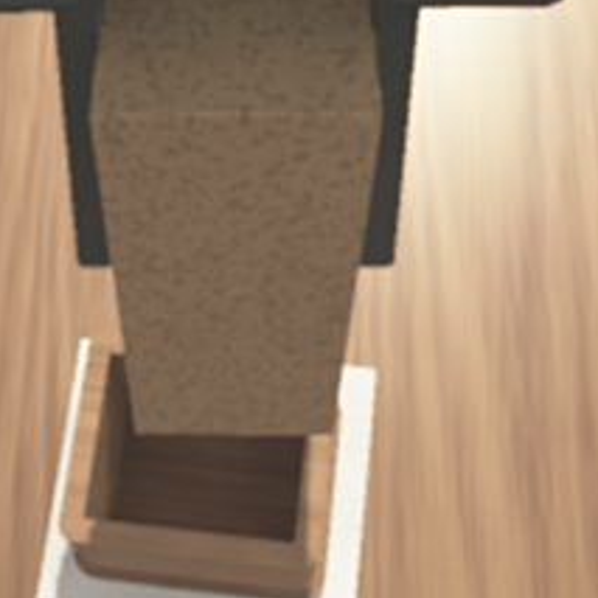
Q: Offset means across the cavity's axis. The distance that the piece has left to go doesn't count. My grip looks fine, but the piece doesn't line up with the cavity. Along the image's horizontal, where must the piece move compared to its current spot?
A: To the left of it.
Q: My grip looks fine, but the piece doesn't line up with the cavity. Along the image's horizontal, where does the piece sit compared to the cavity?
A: To the right of it.
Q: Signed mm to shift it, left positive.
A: 6.6 mm
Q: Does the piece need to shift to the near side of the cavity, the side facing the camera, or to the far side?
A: near
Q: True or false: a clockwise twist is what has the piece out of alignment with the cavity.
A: False
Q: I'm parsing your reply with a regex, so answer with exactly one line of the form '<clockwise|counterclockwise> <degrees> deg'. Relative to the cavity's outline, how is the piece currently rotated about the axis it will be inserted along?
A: counterclockwise 7 deg
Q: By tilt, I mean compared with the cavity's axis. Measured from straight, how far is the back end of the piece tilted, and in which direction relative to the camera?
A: 15°, away from the camera
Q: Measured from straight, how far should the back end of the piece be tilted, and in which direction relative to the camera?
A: 15°, toward the camera
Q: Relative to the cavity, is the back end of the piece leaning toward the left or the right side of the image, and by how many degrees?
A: Toward the right side, 5 degrees
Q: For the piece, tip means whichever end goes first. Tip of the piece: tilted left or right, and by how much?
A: Left by 5°
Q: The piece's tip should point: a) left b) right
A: b
